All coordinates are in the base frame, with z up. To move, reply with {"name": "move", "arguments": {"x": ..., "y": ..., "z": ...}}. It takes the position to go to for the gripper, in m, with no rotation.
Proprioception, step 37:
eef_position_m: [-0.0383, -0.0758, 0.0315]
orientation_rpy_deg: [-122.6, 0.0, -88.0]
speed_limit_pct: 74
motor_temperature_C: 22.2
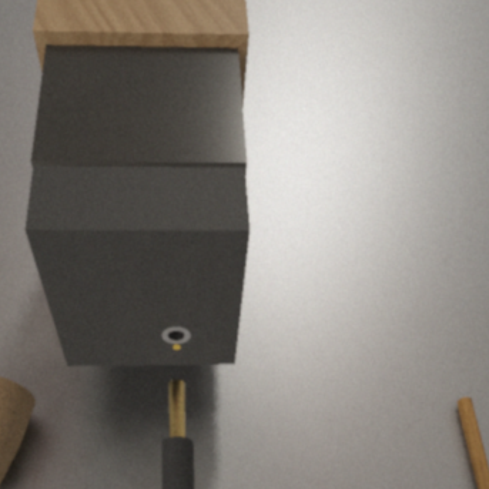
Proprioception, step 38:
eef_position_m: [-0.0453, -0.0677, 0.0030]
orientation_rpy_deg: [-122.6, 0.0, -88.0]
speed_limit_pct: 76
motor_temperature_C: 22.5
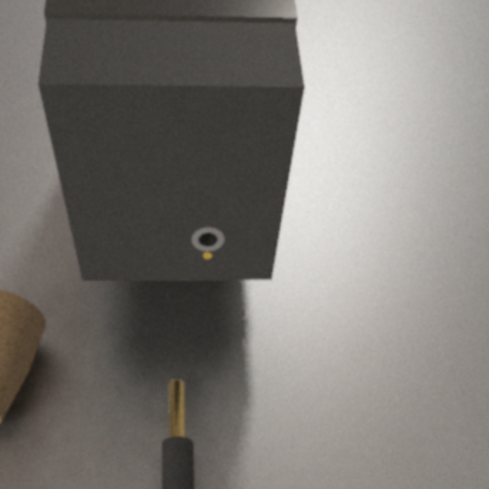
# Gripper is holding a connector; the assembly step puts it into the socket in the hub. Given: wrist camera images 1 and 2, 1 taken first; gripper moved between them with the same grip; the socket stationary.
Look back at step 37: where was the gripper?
[-0.0383, -0.0758, 0.0315]
